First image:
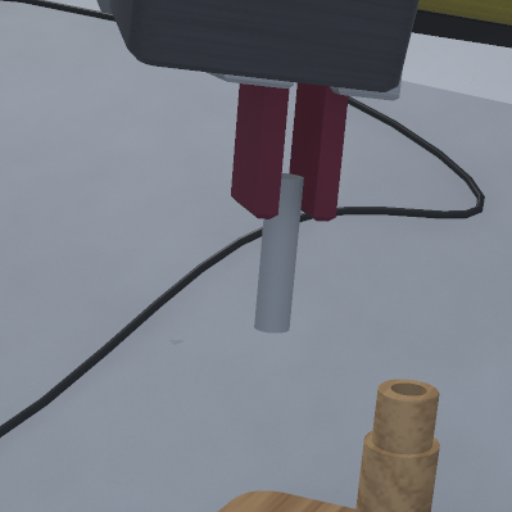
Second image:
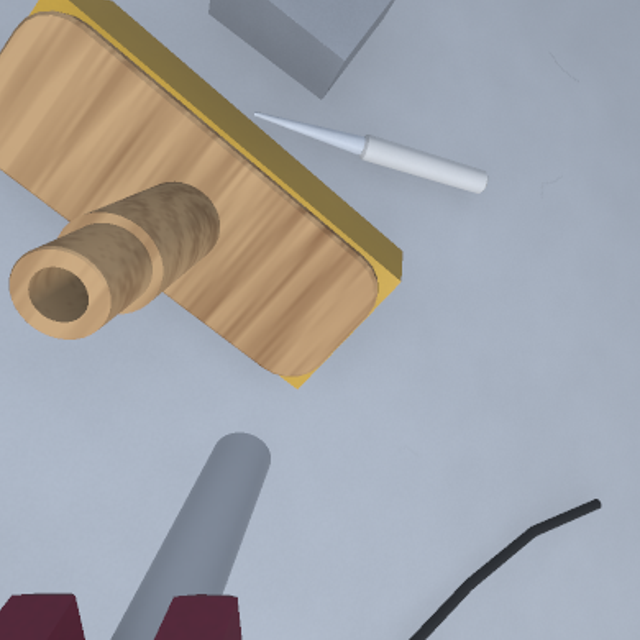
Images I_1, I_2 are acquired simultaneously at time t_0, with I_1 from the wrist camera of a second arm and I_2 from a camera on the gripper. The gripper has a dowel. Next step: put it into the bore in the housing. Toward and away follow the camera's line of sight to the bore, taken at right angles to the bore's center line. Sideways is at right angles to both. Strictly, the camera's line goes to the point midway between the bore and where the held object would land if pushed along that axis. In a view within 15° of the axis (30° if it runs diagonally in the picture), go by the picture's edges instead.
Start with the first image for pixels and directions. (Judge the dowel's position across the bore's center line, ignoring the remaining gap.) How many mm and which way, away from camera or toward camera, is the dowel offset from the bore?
9.5 mm away from the camera.
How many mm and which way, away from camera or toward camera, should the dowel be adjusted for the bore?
9.5 mm toward the camera.
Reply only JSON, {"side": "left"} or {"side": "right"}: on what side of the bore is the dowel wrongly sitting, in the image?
{"side": "left"}
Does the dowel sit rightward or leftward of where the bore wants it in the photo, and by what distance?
Leftward, 37.5 mm
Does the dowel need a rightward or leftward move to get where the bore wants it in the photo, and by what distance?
Rightward, 37.5 mm
